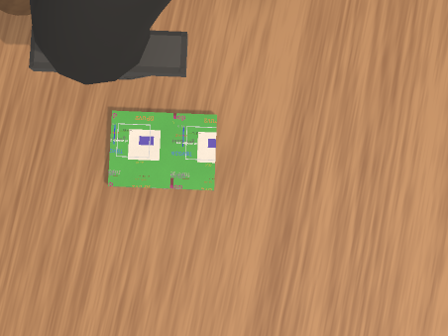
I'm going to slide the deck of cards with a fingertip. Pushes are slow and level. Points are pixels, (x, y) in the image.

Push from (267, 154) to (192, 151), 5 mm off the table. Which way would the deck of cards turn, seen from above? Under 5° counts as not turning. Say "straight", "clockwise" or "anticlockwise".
straight
